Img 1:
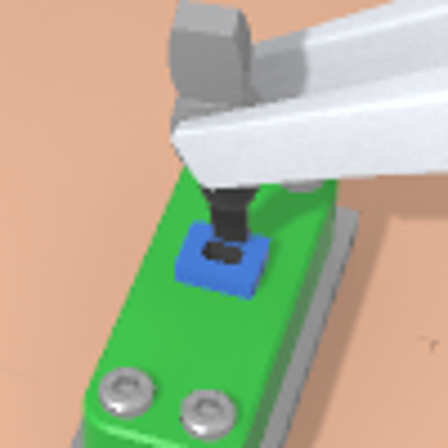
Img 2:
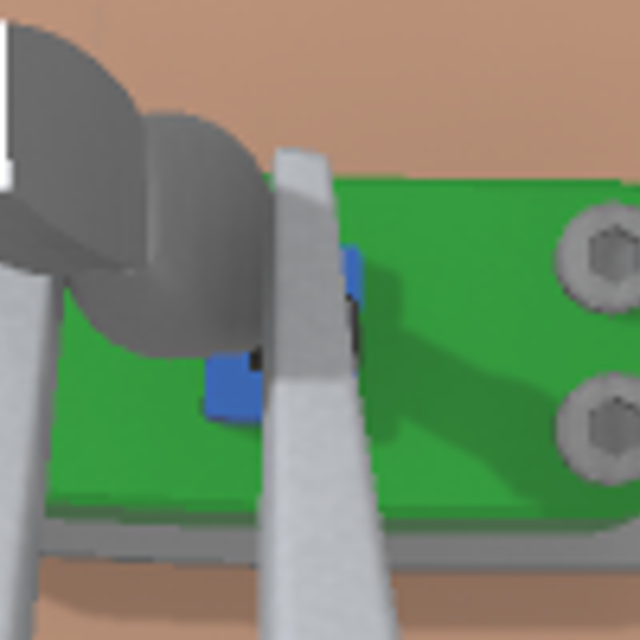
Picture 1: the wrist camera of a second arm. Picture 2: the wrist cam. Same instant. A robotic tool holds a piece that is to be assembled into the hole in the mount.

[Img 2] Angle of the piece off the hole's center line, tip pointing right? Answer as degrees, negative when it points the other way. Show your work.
Tip at x=338, y=335
50 mm back along its center line: x=23, y=146
If it were straight, that would be at x=428, y=141
The difference has a component of 404.2 px left
At about 25.22 px/mm, that's 404.2 / 25.22 = 16.0 mm
Its tail end leans asin(16.0 / 50) = 19° that way, so its tip points right
So: 19
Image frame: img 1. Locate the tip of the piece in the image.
x=231, y=233
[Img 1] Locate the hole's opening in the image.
x=222, y=252
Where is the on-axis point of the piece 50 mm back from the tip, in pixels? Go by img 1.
x=209, y=46
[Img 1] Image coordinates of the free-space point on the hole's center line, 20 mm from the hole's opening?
x=228, y=144
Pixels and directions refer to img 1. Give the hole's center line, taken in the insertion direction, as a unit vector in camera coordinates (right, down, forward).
[0.04, 0.71, 0.71]
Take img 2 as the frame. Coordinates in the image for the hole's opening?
x=283, y=331
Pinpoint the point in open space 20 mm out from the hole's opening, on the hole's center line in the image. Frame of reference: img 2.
x=304, y=270
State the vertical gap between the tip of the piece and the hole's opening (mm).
0.6 mm
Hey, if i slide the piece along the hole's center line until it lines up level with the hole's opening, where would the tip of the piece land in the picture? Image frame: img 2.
x=337, y=337
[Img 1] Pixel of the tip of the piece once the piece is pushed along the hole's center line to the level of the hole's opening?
x=231, y=236
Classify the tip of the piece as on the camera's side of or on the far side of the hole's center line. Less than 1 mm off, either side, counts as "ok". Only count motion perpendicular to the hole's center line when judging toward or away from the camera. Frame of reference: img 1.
far side
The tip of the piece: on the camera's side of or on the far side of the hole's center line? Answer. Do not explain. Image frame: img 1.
far side
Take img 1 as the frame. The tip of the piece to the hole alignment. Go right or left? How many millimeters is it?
left, 1.0 mm
